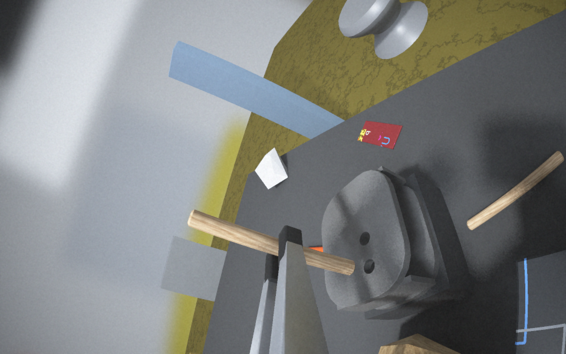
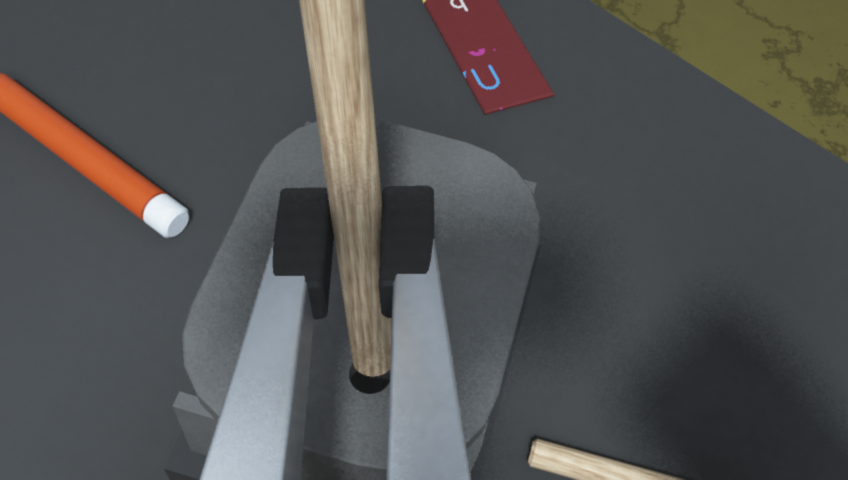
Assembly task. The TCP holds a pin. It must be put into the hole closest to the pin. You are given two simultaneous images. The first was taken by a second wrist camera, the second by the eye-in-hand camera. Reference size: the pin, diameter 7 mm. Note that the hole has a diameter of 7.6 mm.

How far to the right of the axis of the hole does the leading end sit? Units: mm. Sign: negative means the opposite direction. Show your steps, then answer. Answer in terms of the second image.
Leading end at (374, 361), hole at (370, 374)
Gap along the axis ≈ 14.1 mm
Pushed straight in, it lands at (372, 395)
Its miss has a component of 3.4 px right
Scale that way ≈ 5.64 px/mm
Offset = 3.4 / 5.64 = 0.6 mm
Answer: +0.6
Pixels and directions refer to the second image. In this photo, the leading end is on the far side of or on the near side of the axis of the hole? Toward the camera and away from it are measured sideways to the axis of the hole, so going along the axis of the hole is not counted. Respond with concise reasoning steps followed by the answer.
The second image: leading end at (374, 361), hole at (370, 374)
The first image: leading end at (351, 268), hole at (369, 266)
Let g be the gap along the axis, d the offset away from the second image's camera, and s the offset to the right in the second image
s ≈ 0.6 mm
In the second image it looks 2.1 mm out along the axis: 0.41 g + 0.91 d = 2.1
In the first image it looks 7.5 mm out along the axis: 0.7 g + 0.51 d - 0.5 s = 7.5
Solving: g = 14.1 mm, d = -4.0 mm
Answer: Near side
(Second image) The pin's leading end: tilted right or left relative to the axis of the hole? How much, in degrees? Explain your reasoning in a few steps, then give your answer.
Leading end at (374, 361)
50 mm back along its center line: (347, 133)
If it were straight, that would be at (381, 179)
The difference has a component of 36.6 px left
At about 8.28 px/mm, that's 36.6 / 8.28 = 4.4 mm
Its tail end leans asin(4.4 / 50) = 5° that way, so its leading end points right
Answer: 5 degrees right
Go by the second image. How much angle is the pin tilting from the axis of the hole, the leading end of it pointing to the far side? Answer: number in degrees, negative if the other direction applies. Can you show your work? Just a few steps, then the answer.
If it were straight, the pin would be seen about 25° from end-on
It's seen about 34° from end-on
Its tail end leans 34 - 25 = 9° to the far side, so its leading end points to the near side
Answer: -9
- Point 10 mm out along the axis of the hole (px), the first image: (354, 263)
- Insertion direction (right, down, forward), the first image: [0.86, 0.34, 0.38]
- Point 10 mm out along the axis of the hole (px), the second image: (370, 349)
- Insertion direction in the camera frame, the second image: [-0.06, 0.54, 0.84]
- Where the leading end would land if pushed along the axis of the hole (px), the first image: (372, 272)
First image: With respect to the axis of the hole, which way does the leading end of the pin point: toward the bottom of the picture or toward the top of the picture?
Down
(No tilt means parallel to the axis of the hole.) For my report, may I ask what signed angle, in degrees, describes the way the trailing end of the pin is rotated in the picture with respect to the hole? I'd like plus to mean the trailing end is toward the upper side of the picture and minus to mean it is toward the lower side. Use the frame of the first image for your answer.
+2°
